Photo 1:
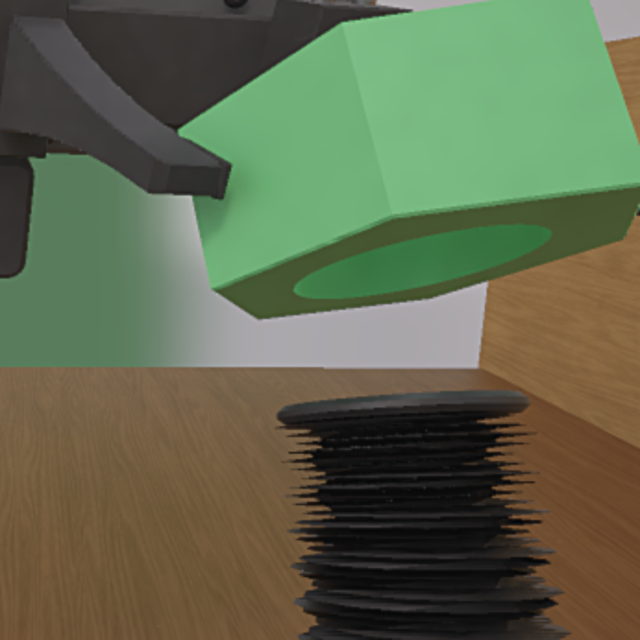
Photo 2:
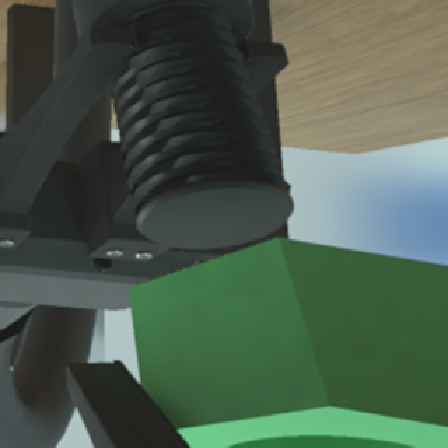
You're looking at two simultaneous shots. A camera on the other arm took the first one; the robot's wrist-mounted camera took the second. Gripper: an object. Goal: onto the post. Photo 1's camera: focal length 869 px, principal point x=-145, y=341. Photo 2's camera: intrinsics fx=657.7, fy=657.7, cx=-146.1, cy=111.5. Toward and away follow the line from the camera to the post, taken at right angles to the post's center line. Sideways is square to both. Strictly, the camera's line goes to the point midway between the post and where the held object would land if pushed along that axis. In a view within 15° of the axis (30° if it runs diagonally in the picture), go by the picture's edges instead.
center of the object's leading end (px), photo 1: x=414, y=266
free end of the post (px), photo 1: x=394, y=401
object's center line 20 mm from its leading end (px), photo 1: x=371, y=105
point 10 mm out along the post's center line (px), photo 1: x=382, y=310
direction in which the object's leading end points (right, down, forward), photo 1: [0.10, 0.97, -0.24]
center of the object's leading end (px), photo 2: x=279, y=312
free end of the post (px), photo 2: x=213, y=221
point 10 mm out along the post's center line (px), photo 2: x=229, y=280
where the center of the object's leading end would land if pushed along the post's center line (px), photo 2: x=250, y=218
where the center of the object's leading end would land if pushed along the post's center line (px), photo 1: x=433, y=401
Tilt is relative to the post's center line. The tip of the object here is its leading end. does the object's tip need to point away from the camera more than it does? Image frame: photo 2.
no
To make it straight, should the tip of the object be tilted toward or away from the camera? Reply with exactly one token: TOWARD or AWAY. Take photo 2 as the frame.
TOWARD
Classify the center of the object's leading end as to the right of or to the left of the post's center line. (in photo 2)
right
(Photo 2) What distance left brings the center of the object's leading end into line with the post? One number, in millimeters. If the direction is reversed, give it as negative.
5.3
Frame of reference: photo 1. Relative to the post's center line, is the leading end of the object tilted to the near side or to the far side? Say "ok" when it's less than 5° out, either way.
ok
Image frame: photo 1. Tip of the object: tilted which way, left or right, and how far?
6° to the right
